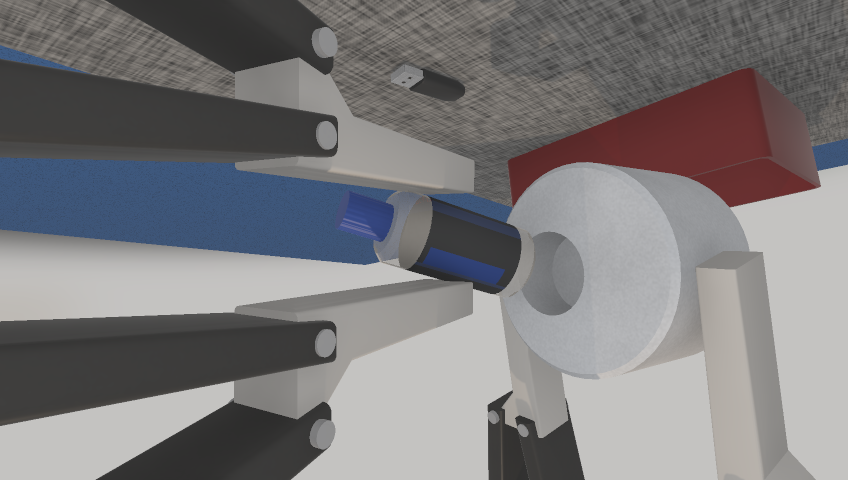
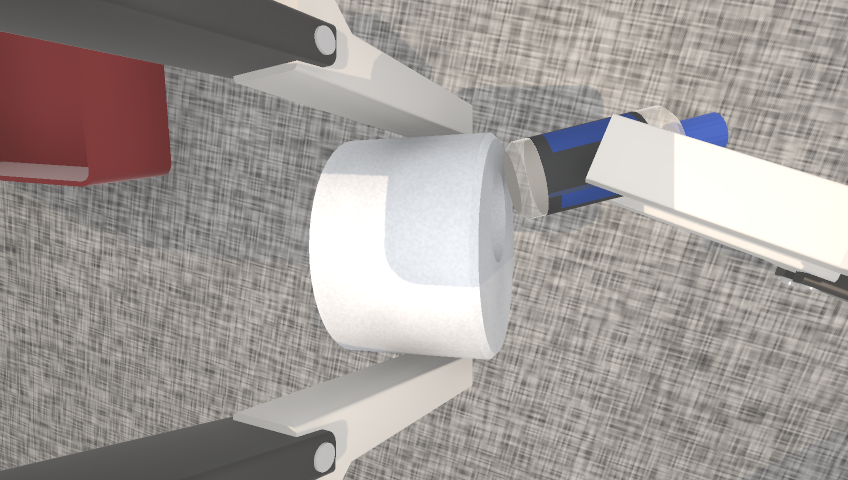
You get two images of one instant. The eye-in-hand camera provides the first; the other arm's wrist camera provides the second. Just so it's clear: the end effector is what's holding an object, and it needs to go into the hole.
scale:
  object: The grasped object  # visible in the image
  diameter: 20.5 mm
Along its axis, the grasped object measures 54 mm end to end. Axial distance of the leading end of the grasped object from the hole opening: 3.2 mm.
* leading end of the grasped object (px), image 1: [517, 264]
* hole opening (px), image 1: [548, 273]
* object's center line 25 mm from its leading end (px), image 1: [442, 240]
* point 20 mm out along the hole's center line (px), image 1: [497, 276]
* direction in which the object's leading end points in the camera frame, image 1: [0.89, 0.28, 0.36]
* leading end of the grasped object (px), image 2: [512, 182]
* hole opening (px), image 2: [498, 216]
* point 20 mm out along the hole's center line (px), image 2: [580, 215]
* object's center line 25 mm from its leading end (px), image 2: [606, 159]
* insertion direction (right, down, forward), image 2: [-0.95, 0.00, 0.30]
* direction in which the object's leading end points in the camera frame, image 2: [-0.97, 0.24, 0.02]
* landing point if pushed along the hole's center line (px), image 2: [499, 183]
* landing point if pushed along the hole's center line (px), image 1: [525, 264]
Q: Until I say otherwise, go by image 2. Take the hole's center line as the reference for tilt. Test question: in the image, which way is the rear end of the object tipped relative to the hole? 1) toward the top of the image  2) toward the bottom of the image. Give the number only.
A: 1
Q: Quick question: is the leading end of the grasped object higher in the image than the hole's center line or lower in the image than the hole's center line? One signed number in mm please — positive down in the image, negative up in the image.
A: -8.6
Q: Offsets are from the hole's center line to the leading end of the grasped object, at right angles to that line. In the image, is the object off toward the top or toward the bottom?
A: Top
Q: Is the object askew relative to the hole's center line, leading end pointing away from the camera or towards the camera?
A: towards
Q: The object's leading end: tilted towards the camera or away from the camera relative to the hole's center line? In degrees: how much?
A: 17° towards
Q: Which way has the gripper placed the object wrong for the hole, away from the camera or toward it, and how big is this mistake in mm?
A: Away from the camera, 2.7 mm.
